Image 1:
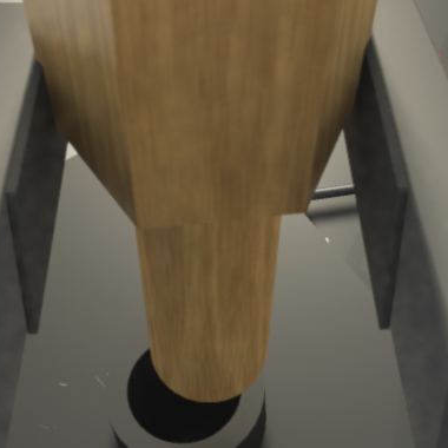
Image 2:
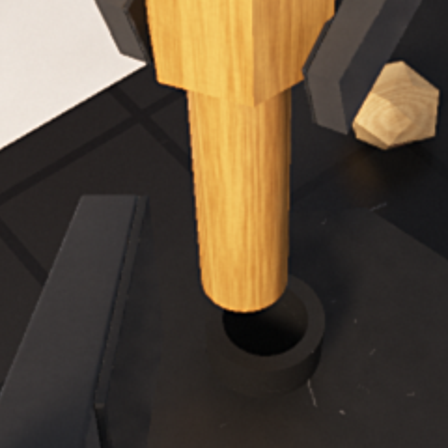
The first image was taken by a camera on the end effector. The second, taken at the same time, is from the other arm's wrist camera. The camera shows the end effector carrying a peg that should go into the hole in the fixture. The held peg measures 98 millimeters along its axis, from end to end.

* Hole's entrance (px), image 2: (265, 319)
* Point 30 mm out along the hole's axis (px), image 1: (166, 295)
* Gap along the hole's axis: 1.35 cm
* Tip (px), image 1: (209, 345)
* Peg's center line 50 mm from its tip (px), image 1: (207, 165)
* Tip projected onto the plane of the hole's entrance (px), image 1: (214, 383)
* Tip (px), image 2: (244, 277)
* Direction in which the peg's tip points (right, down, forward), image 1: [0.00, 0.56, 0.83]
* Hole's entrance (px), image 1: (184, 387)
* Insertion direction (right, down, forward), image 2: [-0.06, 0.51, 0.86]

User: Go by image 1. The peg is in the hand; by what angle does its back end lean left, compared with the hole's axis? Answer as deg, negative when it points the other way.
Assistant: -2.8

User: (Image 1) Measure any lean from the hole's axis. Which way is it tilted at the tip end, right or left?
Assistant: left

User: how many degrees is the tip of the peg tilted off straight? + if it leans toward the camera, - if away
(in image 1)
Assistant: -4.0°
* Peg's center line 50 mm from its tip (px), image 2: (239, 93)
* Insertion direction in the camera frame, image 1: [0.06, 0.61, 0.79]
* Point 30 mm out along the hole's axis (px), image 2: (269, 237)
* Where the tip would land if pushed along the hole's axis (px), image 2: (244, 311)

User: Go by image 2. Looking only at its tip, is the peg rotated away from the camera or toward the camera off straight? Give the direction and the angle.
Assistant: Toward the camera, 4.7°

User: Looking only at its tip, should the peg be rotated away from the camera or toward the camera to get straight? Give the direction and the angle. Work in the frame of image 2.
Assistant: Away from the camera, 4.7°
